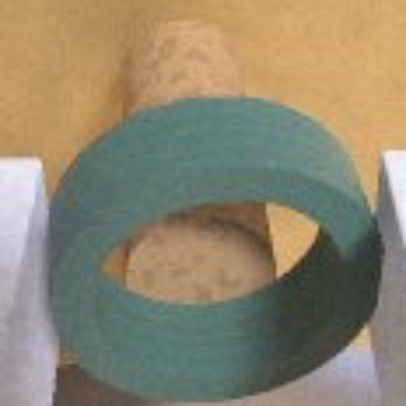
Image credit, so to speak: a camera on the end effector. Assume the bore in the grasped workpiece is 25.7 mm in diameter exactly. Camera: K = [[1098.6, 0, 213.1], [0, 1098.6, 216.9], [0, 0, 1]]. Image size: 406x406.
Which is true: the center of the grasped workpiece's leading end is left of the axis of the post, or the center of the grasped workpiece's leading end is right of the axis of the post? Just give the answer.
right

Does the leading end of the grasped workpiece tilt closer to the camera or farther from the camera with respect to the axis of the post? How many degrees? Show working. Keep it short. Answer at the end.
If it were straight, the grasped workpiece would be seen about 38° from end-on
It's seen about 43° from end-on
Its back end leans 43 - 38 = 5° farther from the camera, so its leading end points closer to the camera
Final answer: 5° closer

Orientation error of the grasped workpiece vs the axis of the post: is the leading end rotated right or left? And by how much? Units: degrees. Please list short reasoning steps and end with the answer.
Leading end at [206, 222]
10 mm back along its center line: [219, 288]
If it were straight, that would be at [212, 282]
The difference has a component of 5.8 px right
At about 9.92 px/mm, that's 5.8 / 9.92 = 0.6 mm
Its back end leans asin(0.6 / 10) = 3° that way, so its leading end points left
Final answer: 3° left

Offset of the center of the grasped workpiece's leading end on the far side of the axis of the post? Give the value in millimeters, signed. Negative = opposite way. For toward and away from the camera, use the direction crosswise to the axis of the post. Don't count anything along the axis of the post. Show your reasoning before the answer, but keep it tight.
Leading end at [206, 222], post at [201, 276]
Gap along the axis ≈ 2.0 mm
Pushed straight on, it lands at [205, 211]
Its miss has a component of 64.6 px closer to the camera
Scale that way ≈ 6.97 px/mm
Offset = 64.6 / 6.97 = 9.3 mm
Final answer: -9.3

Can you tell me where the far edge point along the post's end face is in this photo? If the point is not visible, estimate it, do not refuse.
[207, 331]

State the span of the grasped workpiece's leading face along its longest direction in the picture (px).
315

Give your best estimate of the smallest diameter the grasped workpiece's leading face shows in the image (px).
231

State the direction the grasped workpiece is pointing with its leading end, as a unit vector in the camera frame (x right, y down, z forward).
[-0.14, -0.67, 0.73]

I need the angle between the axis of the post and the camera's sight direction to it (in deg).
41

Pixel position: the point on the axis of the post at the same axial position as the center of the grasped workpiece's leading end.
[202, 287]

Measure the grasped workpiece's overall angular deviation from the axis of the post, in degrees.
6
